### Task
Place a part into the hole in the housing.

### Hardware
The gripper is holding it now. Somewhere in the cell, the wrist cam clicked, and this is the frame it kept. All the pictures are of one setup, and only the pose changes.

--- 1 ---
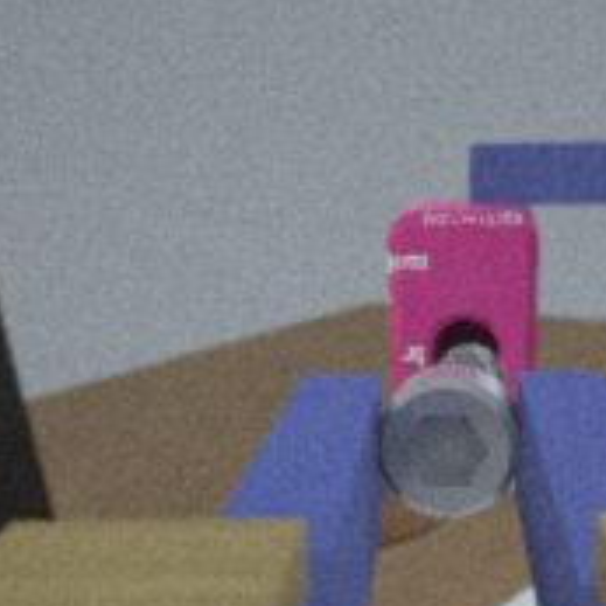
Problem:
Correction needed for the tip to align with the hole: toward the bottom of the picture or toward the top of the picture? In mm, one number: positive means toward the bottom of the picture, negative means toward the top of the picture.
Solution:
-1.3

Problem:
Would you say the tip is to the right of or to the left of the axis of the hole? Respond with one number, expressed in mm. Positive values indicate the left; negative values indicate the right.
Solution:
-1.4
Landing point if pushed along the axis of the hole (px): [472, 362]

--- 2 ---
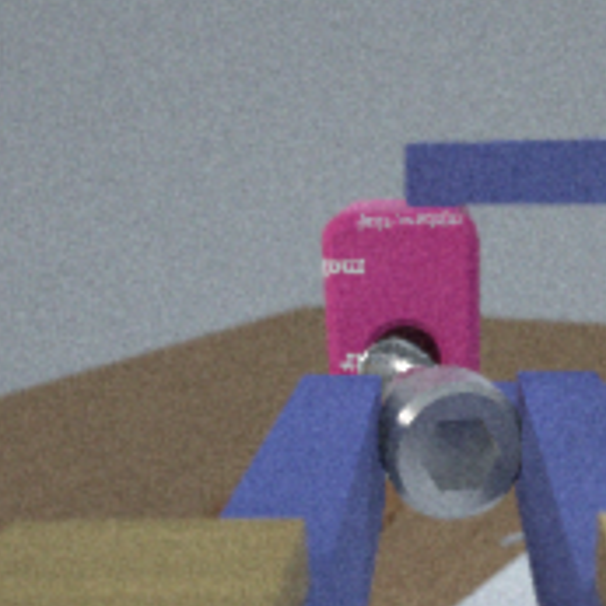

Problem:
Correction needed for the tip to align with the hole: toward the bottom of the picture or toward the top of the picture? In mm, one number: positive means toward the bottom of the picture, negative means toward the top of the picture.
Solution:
-0.5

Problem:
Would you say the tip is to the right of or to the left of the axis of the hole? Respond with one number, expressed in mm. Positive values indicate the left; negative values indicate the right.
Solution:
2.1
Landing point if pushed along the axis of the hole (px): [393, 365]

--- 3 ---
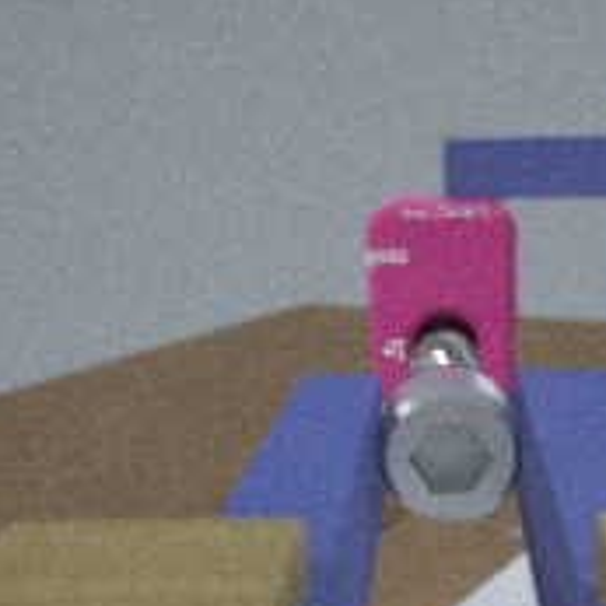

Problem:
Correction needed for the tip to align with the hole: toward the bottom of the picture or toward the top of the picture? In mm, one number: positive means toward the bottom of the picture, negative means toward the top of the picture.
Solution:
0.0

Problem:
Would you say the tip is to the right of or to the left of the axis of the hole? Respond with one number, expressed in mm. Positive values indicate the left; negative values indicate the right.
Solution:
0.1
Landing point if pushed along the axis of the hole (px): [444, 348]

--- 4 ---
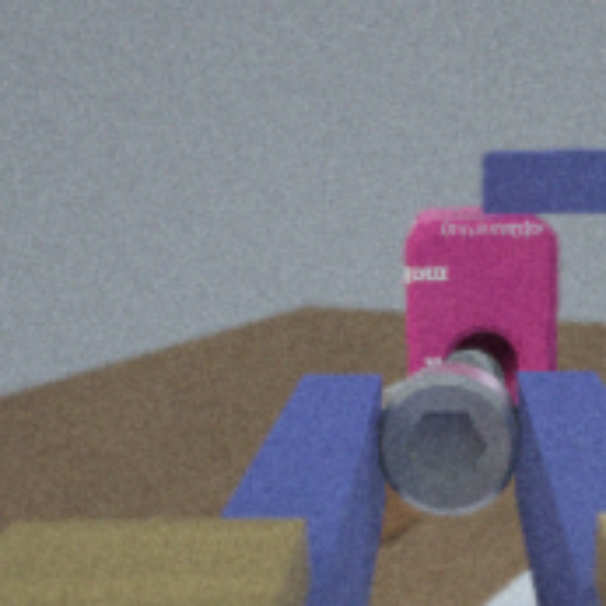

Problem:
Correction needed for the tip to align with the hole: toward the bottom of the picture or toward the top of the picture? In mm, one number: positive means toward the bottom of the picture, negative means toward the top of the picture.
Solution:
-1.1

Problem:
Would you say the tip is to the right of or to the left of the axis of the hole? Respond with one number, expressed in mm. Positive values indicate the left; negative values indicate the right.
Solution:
2.7
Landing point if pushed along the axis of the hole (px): [468, 373]

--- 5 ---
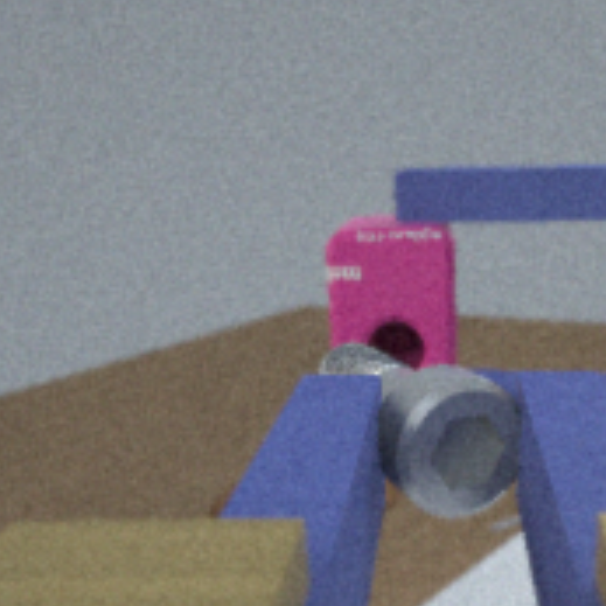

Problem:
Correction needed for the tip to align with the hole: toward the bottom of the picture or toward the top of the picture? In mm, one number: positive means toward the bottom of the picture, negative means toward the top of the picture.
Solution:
5.0

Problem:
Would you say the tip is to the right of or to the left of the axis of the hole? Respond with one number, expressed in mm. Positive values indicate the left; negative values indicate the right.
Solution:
5.4
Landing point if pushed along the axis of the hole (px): [369, 328]
